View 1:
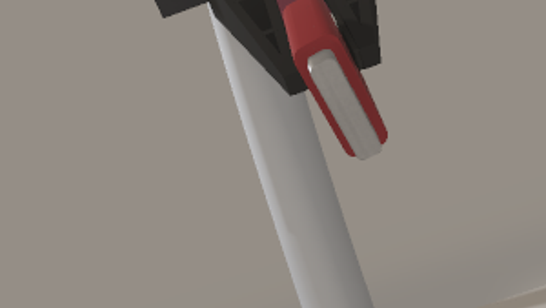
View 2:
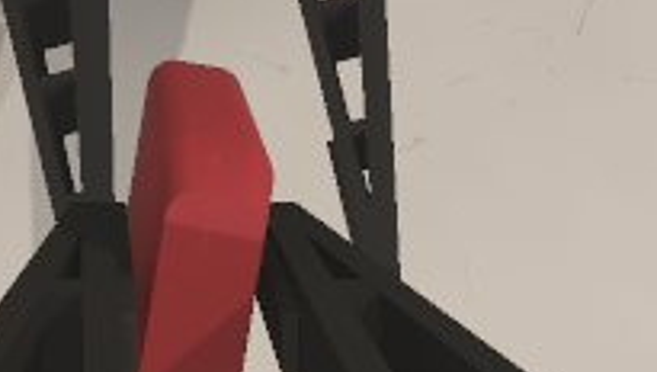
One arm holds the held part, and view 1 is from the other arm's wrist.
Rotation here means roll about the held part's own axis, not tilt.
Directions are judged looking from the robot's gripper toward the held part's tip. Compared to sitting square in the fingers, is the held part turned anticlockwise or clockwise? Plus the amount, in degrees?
Clockwise, 9°
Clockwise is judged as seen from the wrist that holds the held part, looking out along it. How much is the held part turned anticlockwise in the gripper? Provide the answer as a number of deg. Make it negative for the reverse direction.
-9
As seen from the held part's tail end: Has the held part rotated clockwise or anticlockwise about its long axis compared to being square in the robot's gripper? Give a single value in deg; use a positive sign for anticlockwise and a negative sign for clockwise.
-9
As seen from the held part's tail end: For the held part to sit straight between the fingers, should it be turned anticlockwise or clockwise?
Anticlockwise
